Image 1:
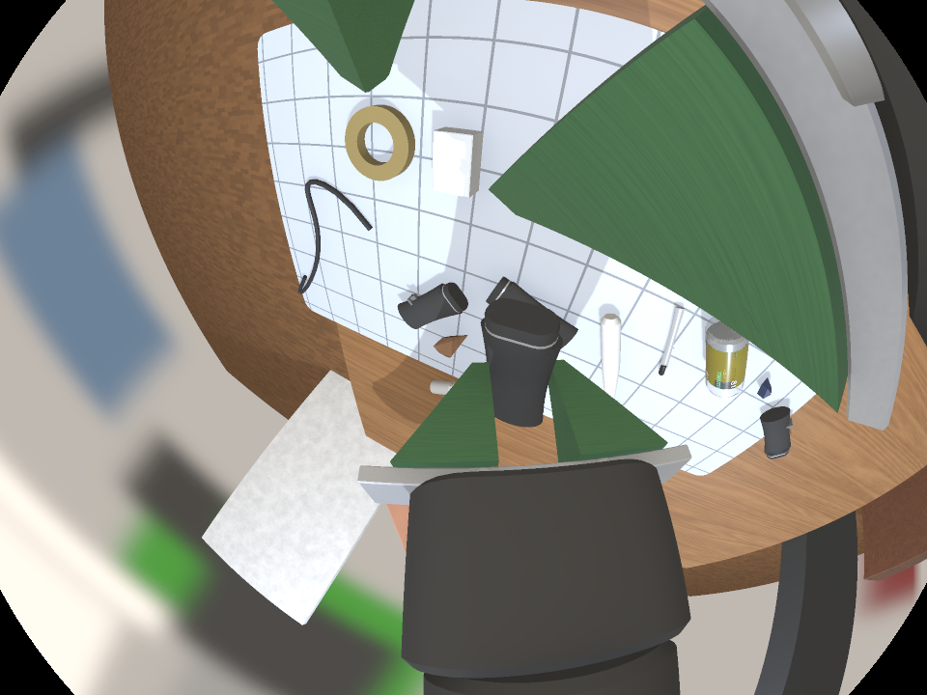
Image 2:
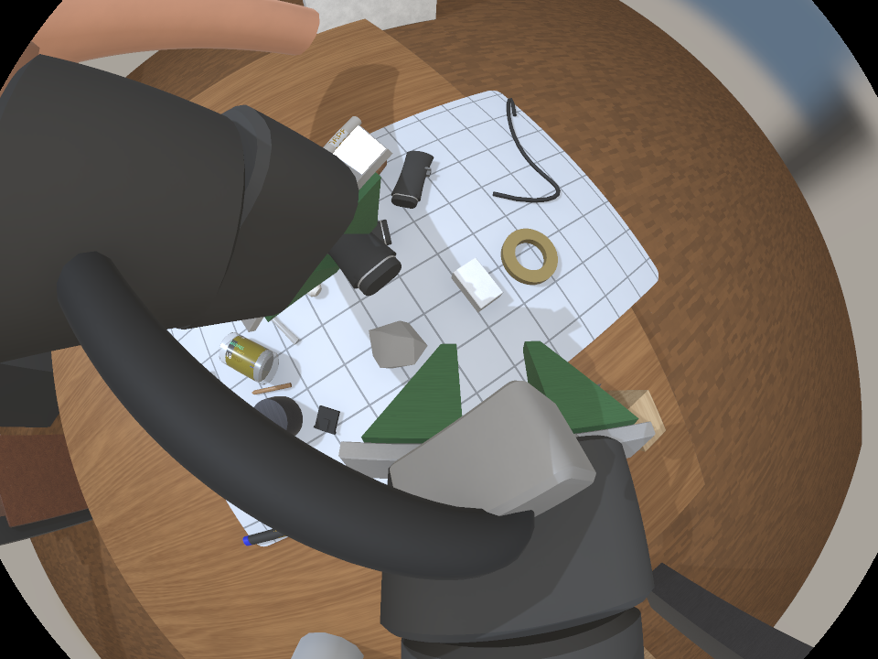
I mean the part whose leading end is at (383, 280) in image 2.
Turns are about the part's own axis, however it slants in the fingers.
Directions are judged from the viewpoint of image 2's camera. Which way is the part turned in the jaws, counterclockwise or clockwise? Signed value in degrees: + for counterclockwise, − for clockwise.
-25
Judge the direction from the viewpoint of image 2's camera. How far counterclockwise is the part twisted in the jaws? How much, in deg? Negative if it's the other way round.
-25
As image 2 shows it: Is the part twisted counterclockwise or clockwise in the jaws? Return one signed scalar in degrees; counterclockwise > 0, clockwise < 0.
-25
